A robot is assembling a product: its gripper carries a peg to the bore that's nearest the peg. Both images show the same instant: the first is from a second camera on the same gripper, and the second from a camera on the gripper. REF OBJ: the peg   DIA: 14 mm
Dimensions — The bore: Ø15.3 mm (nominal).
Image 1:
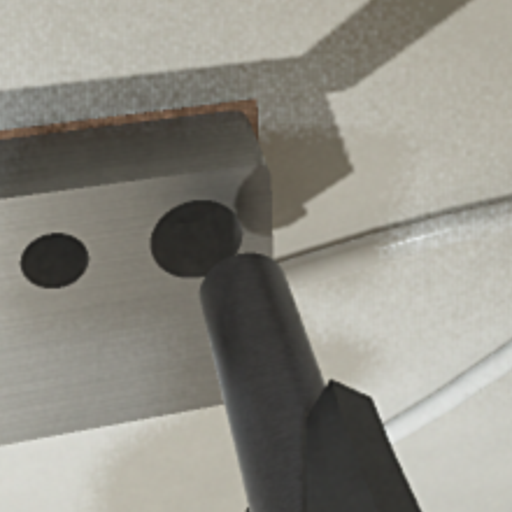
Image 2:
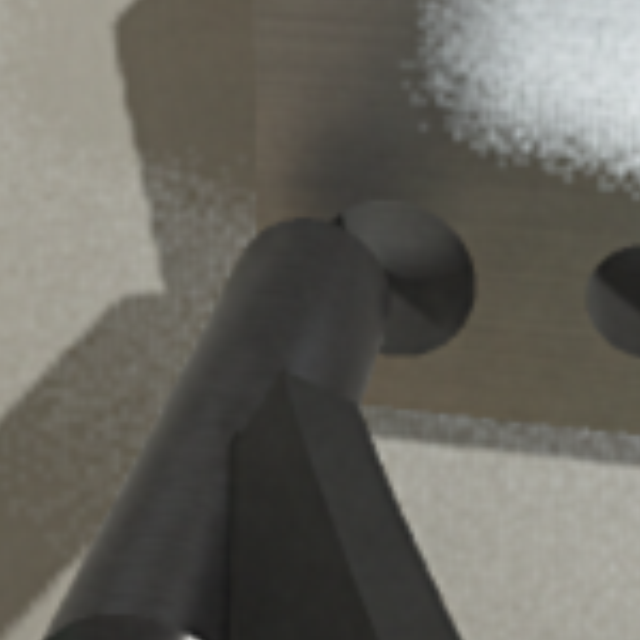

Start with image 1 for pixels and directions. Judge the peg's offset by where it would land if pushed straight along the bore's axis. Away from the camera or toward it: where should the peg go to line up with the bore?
Toward it
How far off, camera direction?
4.0 mm too far from the camera.
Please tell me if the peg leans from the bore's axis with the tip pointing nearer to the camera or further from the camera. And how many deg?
0 degrees
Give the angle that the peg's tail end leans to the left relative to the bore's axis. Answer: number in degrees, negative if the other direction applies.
0
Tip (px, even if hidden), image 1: (241, 282)
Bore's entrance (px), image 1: (196, 239)
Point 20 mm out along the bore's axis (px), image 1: (216, 318)
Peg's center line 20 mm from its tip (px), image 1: (267, 369)
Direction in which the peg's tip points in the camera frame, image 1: [-0.23, -0.39, 0.89]
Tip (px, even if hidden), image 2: (315, 284)
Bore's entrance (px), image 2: (392, 278)
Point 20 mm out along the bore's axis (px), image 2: (357, 386)
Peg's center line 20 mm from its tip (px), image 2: (268, 398)
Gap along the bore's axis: 8.8 mm
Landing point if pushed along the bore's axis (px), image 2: (332, 242)
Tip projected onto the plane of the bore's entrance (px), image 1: (231, 249)
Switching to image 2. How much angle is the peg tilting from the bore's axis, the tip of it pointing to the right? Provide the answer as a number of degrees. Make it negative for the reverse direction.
0
